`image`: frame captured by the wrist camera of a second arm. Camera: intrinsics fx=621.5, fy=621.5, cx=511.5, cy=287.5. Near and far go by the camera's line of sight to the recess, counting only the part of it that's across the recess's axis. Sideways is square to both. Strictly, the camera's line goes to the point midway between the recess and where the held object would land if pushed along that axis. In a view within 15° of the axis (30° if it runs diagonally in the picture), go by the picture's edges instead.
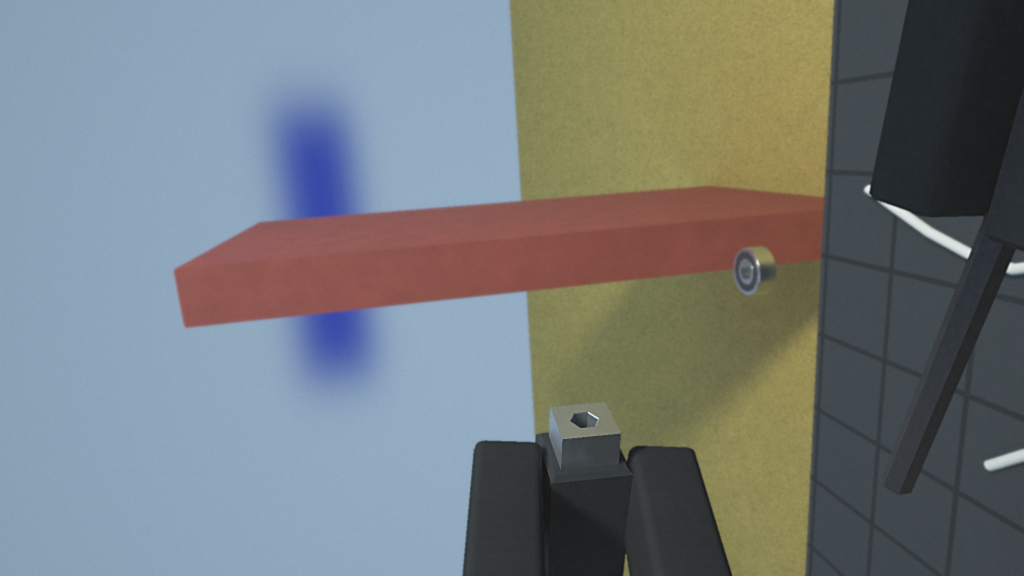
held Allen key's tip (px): x=895, y=486
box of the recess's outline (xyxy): [571, 412, 597, 427]
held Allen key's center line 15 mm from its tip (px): x=942, y=371
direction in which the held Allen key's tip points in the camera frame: [-0.02, 0.89, 0.47]
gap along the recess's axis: 0.2 mm
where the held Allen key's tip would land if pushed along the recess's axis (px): x=895, y=487
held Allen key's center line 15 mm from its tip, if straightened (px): x=933, y=364
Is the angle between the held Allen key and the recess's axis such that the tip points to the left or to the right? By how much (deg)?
2° left
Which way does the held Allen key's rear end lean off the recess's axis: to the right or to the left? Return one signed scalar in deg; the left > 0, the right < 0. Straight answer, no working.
-2
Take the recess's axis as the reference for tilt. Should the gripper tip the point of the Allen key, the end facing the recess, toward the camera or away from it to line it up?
Toward the camera
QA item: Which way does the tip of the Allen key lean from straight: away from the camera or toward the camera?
The tip leans 4° away from the camera.
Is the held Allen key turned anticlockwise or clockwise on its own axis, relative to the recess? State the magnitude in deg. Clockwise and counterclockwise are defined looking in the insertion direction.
0°
